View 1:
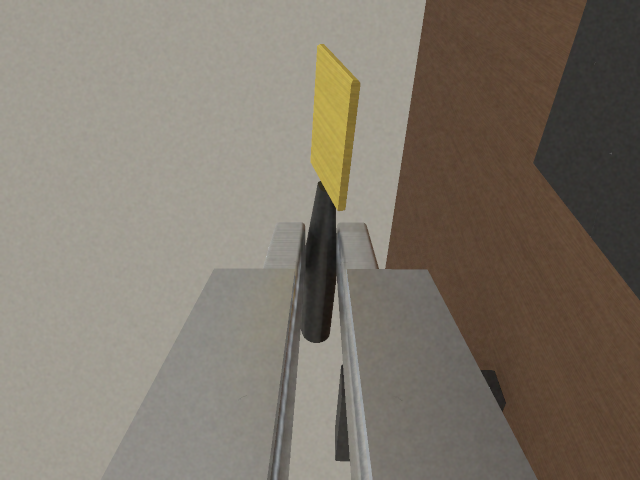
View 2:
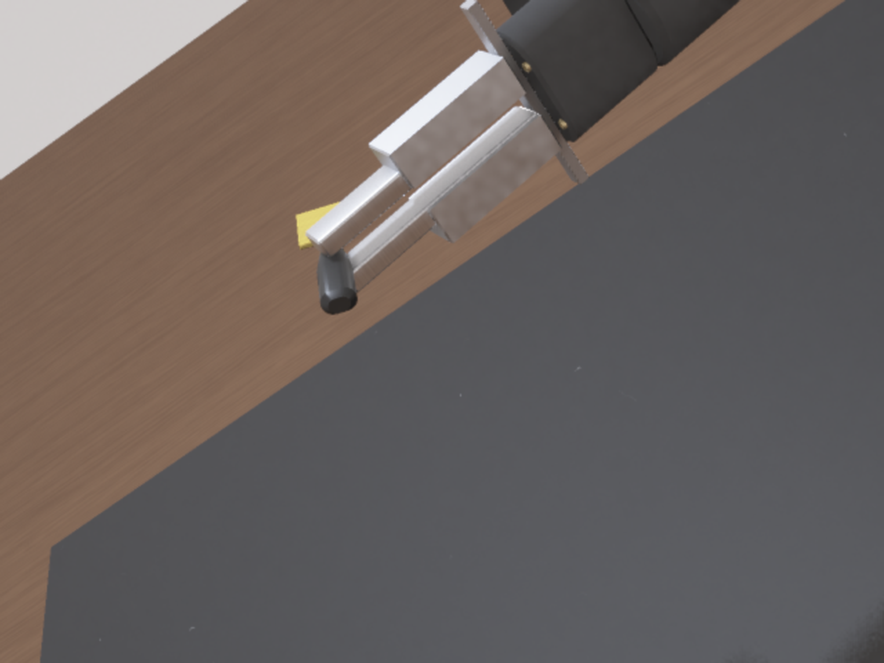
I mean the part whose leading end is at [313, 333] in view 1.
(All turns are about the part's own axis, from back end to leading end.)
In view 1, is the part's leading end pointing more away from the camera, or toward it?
away

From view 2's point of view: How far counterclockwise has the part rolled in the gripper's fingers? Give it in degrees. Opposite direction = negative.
-17.1
